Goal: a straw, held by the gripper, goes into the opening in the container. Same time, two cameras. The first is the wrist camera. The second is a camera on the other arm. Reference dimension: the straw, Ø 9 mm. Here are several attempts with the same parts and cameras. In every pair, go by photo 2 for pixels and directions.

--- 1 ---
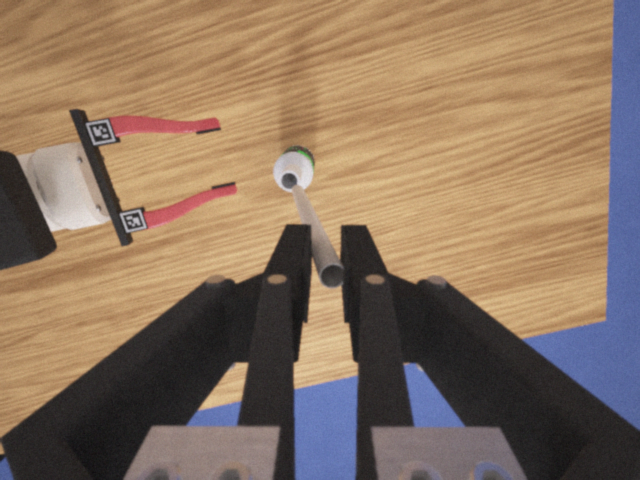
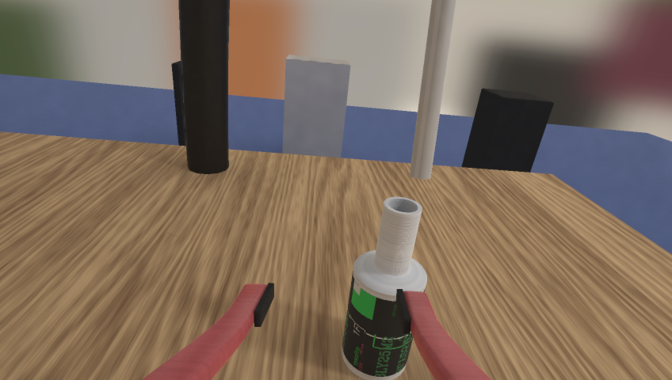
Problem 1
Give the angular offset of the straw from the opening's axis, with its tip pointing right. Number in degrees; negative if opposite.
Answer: 4
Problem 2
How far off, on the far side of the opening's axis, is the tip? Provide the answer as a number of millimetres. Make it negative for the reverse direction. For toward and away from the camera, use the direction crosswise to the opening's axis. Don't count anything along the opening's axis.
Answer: 7.4
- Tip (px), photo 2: (419, 176)

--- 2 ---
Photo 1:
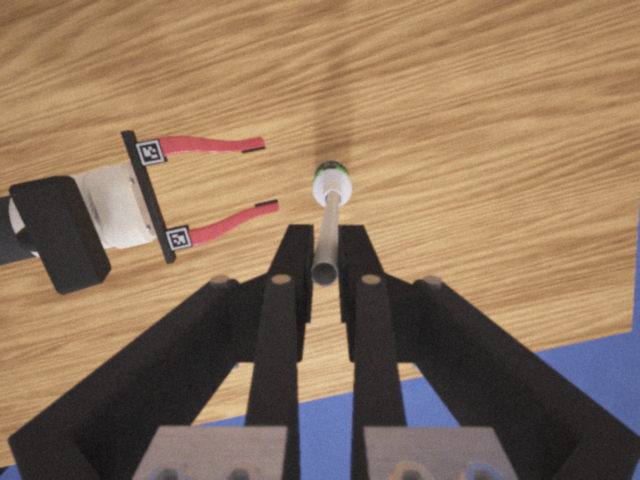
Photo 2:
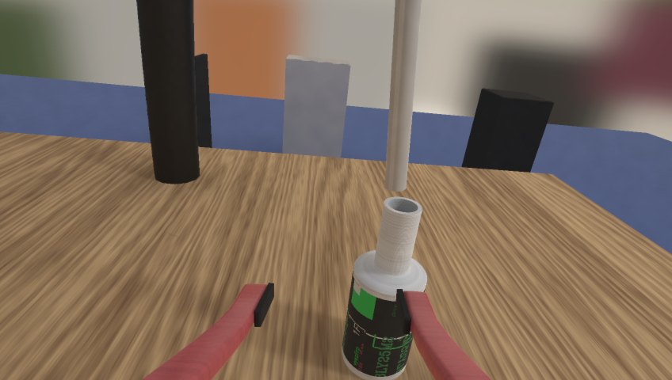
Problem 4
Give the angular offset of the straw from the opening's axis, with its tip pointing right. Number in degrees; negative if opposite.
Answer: 6
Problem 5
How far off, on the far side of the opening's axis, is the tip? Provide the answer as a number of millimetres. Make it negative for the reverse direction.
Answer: 0.2
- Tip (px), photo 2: (395, 186)
